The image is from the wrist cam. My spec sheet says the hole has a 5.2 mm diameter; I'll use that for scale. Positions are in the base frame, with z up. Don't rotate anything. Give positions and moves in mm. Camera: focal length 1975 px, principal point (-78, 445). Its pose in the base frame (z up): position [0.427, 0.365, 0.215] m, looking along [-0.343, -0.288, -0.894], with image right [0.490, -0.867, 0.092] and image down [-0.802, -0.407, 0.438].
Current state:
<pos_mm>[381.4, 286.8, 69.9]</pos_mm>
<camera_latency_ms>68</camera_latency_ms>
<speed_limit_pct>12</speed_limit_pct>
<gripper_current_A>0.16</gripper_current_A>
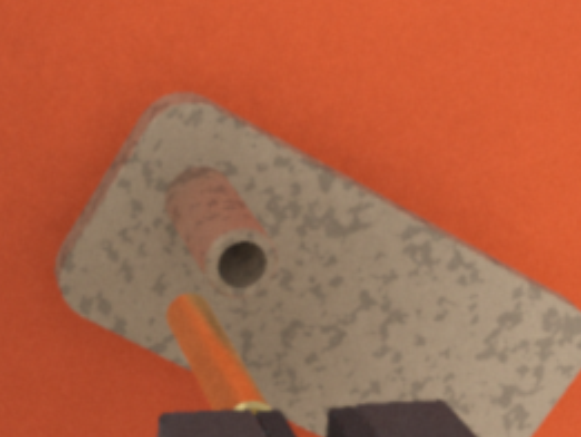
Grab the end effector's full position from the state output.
[381.4, 286.8, 69.9]
